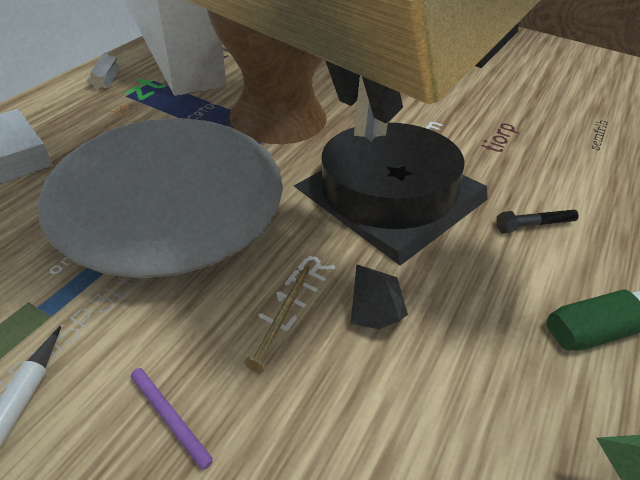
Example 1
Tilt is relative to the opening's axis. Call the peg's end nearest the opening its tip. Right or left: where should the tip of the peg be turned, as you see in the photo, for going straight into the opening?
right

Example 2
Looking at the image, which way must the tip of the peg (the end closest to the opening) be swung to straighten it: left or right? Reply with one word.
right

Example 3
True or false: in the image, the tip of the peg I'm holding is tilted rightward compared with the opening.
False

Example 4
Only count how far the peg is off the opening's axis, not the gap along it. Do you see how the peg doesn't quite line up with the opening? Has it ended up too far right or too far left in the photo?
It's ended up too far left.

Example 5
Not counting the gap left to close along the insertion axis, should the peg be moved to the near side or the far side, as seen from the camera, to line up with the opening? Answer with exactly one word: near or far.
far
